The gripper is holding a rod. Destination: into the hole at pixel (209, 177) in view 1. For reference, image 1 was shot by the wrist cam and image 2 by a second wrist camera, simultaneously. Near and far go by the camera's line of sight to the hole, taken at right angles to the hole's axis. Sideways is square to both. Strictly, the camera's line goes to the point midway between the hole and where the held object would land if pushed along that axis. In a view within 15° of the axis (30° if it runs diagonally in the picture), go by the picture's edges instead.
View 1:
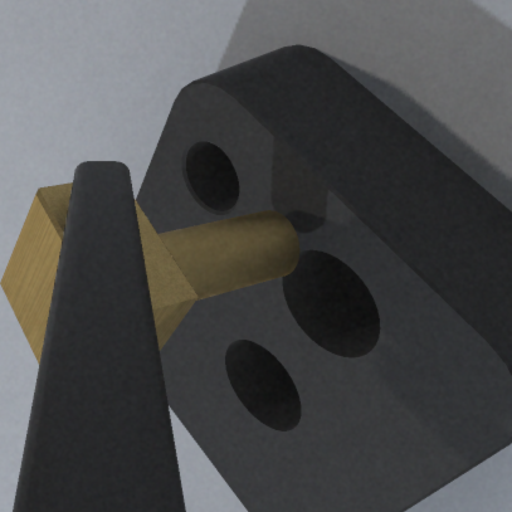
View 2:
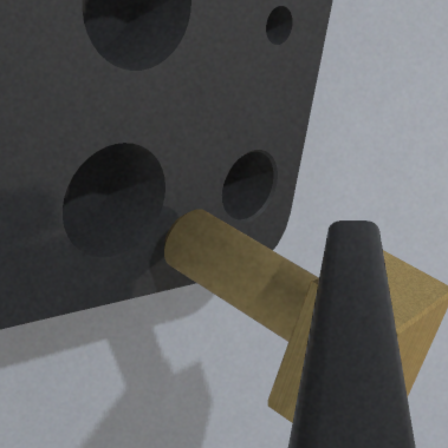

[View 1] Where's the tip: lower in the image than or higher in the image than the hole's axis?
lower

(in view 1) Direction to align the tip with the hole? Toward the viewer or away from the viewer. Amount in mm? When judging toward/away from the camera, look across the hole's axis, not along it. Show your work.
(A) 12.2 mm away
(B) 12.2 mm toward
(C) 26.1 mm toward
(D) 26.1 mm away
View 1: tip at (279,241), hole at (209,177)
View 2: tip at (181,234), hole at (250,186)
Let g be the gap along the axis, d the offset away from view 1's camera, and s the offset downward in view 1
s ≈ 14.7 mm
In view 1 it looks -5.5 mm out along the axis: 0.78 g + 0.62 d - 0.04 s = -5.5
In view 2 it looks 11.6 mm across the axis (down is positive): -1.0 d - 0.04 s = 11.6
Solving: g = 3.4 mm, d = -12.2 mm
Answer: A

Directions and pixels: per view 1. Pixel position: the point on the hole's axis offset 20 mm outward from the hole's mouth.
(121,218)

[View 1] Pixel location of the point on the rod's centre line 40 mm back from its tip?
(62,295)

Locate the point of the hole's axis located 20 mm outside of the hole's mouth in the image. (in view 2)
(334,224)

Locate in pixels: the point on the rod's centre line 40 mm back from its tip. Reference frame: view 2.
(388,361)

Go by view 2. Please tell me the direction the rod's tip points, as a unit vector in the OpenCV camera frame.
[-0.80, -0.45, 0.40]

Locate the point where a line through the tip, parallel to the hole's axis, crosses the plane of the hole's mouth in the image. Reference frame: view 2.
(168,227)

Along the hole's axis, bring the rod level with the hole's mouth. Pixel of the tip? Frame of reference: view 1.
(294,233)

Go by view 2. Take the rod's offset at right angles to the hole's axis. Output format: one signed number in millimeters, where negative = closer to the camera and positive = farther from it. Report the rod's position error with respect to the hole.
-14.4

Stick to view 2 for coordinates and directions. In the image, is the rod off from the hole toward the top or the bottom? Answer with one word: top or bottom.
bottom

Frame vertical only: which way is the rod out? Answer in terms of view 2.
Toward the bottom
